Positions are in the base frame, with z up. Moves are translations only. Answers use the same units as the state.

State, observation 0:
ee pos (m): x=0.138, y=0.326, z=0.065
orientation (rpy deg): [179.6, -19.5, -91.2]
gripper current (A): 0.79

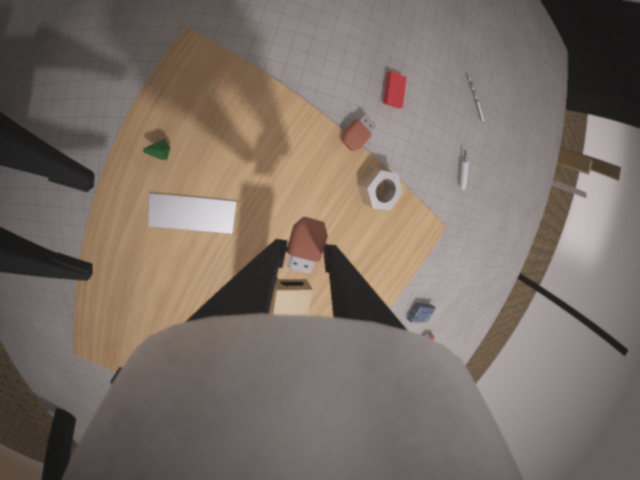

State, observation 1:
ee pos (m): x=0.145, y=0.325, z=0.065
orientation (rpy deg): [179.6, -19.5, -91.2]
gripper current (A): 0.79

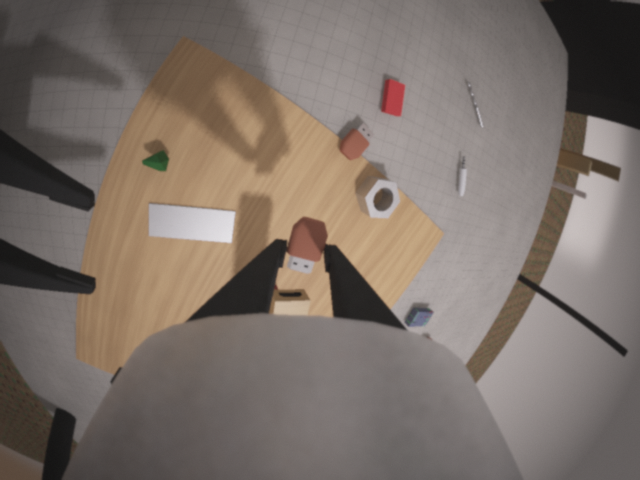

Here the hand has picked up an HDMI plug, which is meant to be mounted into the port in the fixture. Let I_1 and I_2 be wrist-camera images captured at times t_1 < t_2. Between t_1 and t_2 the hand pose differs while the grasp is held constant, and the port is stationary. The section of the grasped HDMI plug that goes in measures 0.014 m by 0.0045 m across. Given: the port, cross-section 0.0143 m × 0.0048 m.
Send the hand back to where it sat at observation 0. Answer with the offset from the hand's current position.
x=-0.007, y=0.001, z=0.000

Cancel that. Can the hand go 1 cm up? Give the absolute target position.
x=0.145, y=0.325, z=0.075
